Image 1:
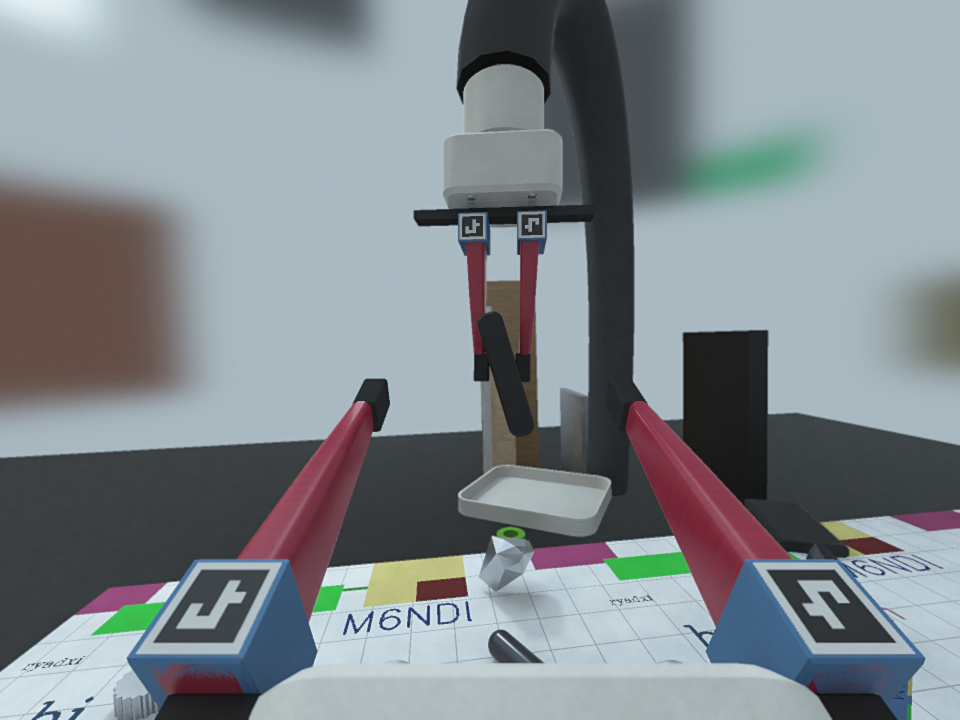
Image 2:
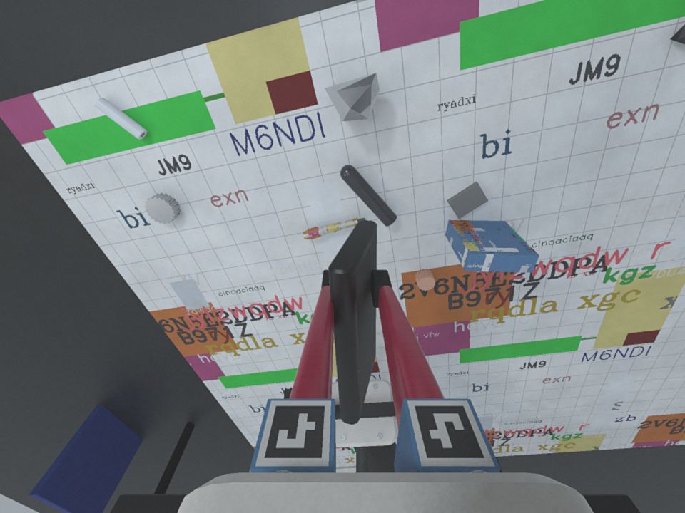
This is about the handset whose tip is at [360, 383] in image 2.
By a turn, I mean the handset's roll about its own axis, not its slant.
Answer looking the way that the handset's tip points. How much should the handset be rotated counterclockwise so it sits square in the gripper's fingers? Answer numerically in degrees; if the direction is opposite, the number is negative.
17
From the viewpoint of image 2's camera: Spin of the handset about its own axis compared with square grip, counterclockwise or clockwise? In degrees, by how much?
Clockwise, 17 deg
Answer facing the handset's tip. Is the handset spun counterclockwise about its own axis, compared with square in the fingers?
Yes
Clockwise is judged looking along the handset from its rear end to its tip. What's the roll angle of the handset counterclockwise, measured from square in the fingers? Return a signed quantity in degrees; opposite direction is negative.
-17
